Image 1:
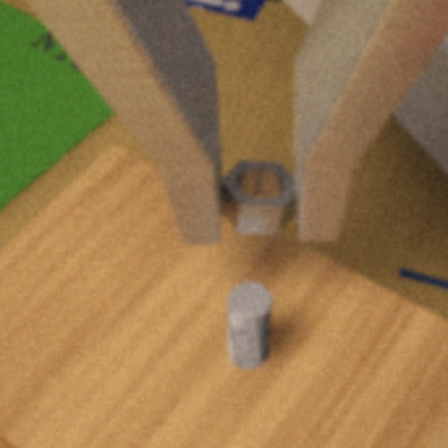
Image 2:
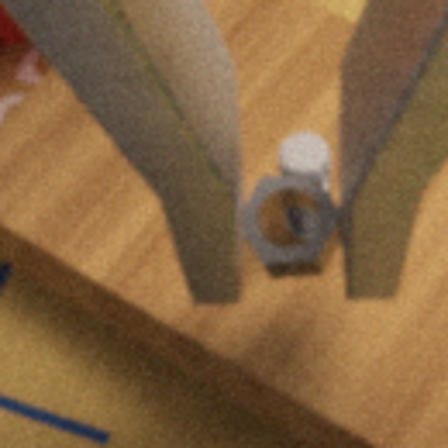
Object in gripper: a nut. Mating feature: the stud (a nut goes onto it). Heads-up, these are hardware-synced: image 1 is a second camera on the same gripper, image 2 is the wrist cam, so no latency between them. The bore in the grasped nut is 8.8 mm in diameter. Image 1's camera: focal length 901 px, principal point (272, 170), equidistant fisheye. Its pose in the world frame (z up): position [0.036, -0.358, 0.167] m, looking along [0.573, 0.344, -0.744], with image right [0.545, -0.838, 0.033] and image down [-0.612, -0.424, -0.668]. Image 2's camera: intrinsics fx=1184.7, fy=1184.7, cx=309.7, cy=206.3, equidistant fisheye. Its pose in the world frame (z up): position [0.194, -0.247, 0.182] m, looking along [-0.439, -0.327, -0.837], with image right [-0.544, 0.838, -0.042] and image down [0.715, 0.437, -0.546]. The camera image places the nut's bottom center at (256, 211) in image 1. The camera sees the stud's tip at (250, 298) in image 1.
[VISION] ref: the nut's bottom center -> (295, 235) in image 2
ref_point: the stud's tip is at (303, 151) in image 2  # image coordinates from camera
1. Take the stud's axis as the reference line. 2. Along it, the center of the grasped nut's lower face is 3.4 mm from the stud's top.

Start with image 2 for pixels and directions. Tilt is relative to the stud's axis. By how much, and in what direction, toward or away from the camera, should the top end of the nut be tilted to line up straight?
10° away from the camera

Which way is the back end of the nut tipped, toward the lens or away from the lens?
Toward the lens

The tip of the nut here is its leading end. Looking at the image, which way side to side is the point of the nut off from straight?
Right

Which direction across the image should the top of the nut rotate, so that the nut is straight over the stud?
Right

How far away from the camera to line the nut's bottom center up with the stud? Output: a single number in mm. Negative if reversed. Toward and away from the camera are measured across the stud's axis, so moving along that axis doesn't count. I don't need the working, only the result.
16.8

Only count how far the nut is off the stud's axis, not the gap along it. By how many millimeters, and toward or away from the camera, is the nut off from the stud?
16.8 mm toward the camera.

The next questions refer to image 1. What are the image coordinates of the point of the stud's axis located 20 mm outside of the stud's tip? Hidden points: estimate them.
(251, 228)

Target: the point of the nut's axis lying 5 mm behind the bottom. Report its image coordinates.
(259, 190)

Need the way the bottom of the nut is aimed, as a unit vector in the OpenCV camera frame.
[-0.12, 0.79, 0.61]

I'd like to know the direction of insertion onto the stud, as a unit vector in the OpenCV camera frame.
[-0.03, 0.67, 0.74]

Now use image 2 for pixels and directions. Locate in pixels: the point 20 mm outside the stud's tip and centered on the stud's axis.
(297, 67)

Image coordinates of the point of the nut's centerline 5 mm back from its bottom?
(290, 222)

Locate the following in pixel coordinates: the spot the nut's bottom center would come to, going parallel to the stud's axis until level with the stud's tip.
(297, 247)

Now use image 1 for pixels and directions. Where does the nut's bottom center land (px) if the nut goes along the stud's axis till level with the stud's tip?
(256, 223)
